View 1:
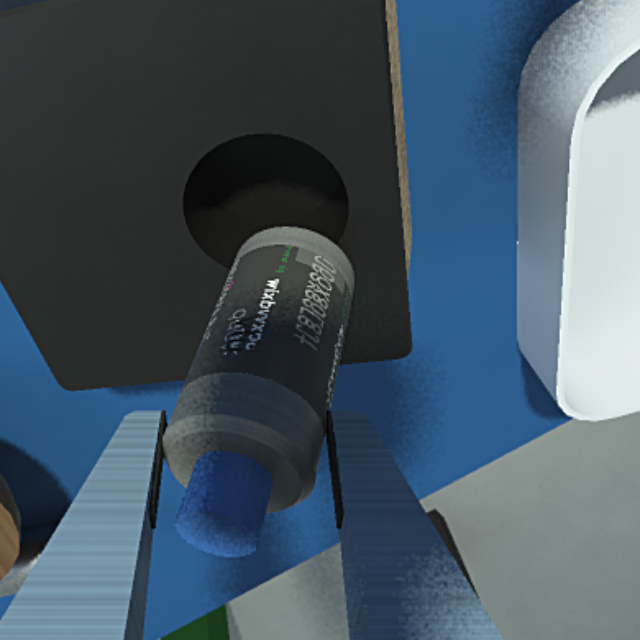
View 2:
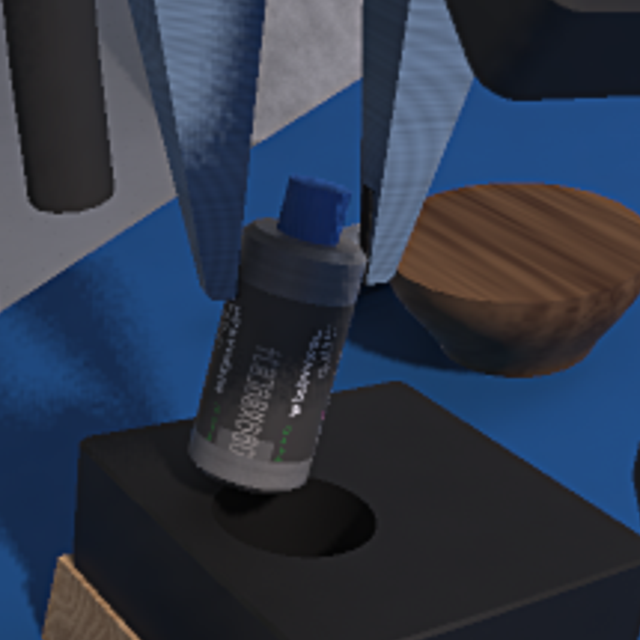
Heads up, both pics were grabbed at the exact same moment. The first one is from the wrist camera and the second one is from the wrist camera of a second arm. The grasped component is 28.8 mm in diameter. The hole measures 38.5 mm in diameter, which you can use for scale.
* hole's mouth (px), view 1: (265, 211)
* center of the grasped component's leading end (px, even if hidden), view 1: (295, 271)
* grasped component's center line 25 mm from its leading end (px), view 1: (273, 344)
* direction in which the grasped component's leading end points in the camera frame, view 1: [0.24, -0.68, 0.69]
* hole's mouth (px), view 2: (294, 513)
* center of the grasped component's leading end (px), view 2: (245, 470)
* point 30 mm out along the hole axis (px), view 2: (310, 397)
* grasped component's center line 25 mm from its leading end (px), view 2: (271, 372)
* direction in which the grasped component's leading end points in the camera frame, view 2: [-0.25, 0.94, 0.23]
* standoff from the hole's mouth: 4.9 mm
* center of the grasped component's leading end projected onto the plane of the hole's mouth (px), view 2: (243, 488)
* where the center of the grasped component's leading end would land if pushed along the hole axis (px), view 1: (295, 259)
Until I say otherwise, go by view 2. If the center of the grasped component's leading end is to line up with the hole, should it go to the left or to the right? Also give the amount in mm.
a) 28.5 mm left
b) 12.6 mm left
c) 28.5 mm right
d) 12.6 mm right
d
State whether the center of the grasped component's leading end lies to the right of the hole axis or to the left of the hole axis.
left
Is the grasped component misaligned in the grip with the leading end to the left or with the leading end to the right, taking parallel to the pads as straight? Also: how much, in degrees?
left, 14°
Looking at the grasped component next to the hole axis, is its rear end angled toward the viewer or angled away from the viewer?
away
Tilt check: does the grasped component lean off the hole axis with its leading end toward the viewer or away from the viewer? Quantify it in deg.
toward, 6°
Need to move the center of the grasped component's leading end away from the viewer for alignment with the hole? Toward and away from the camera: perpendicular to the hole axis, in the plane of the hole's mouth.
no
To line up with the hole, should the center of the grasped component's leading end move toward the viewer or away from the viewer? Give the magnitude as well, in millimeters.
toward, 8.9 mm
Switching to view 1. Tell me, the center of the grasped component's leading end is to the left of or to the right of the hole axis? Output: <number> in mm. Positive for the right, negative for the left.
8.1
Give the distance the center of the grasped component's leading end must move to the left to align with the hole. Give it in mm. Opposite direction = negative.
8.1
